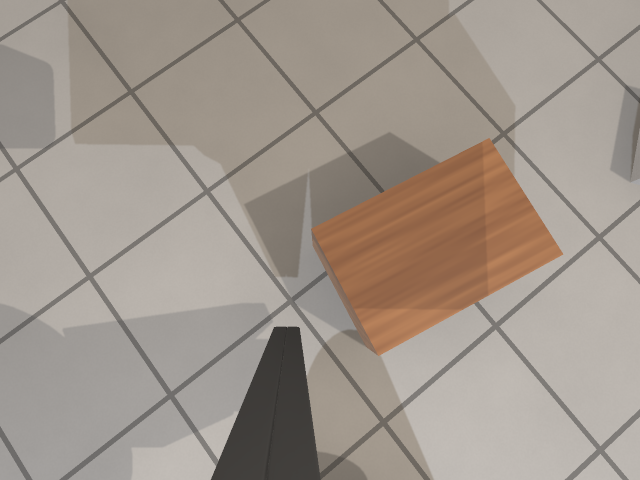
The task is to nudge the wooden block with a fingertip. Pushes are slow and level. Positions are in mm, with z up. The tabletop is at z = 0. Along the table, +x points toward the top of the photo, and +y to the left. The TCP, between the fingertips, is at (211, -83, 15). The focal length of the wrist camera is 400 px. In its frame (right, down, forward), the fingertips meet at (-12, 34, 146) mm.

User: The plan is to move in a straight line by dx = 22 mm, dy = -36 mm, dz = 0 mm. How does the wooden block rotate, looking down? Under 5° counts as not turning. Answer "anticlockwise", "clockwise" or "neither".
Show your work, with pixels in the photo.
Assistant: The push goes from (287, 332) to (385, 272).
In the photo, it goes mostly right.
The center of mass is at (423, 249).
The push's line passes through the center of mass.
Pushing right, through the center of mass, slides it with almost no turn.
Answer: neither
